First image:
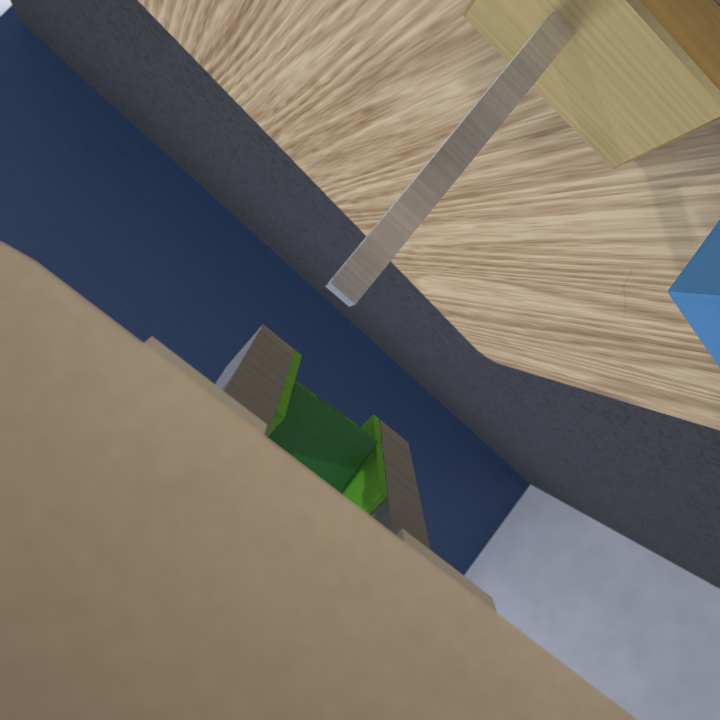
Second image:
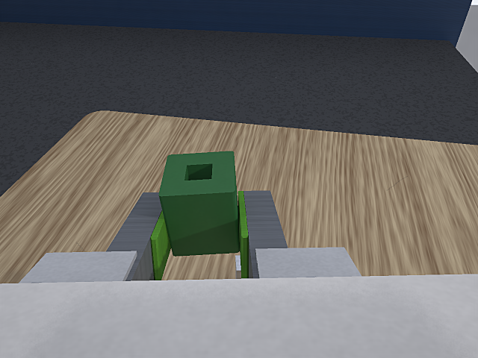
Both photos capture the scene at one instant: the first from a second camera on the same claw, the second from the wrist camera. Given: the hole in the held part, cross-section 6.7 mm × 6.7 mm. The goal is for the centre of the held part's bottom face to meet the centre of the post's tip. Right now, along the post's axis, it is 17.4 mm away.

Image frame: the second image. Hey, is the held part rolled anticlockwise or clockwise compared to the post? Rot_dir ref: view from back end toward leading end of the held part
Clockwise
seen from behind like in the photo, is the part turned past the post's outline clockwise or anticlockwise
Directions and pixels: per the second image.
clockwise
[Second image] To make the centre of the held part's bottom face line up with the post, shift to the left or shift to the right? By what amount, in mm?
Right, 11 mm
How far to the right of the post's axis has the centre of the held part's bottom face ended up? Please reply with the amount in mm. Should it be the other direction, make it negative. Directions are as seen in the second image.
-11
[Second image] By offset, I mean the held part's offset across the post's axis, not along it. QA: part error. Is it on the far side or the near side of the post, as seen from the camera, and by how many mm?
Near side, 3 mm
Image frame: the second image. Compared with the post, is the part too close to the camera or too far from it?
Too close
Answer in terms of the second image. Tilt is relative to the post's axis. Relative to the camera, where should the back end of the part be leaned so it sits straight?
Toward the camera
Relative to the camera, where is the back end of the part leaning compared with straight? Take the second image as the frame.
Away from the camera
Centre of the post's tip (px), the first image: (340, 295)
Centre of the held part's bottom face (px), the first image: (329, 405)
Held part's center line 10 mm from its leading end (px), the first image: (297, 450)
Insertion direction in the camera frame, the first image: [0.62, -0.78, 0.12]
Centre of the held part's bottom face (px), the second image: (207, 231)
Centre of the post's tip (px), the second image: (245, 262)
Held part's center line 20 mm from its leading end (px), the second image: (199, 174)
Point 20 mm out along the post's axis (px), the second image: (246, 217)
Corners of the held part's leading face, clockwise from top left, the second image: (179, 212), (238, 208), (240, 253), (172, 257)
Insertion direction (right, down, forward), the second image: [0.00, 0.78, 0.62]
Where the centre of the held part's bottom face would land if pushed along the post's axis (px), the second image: (210, 270)
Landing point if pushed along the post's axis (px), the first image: (387, 332)
